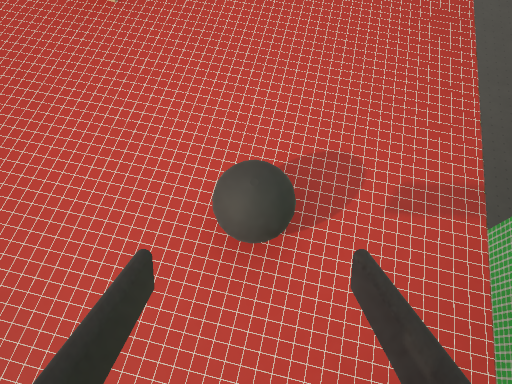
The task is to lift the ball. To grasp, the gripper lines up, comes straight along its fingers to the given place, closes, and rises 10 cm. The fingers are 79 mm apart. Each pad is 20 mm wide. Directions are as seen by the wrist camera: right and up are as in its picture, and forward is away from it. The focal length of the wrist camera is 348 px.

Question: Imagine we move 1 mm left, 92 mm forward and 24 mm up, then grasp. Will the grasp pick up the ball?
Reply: Yes

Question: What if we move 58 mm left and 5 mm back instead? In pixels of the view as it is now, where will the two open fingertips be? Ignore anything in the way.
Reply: (2, 272) and (205, 272)

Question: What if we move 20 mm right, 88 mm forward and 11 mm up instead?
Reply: (224, 223) and (345, 223)

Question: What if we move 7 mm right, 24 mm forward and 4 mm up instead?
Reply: (183, 249) and (350, 249)

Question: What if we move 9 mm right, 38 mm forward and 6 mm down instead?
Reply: (194, 264) and (349, 264)

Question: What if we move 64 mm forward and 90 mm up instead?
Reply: (186, 92) and (320, 92)

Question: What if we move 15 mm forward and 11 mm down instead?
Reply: (164, 287) and (341, 287)
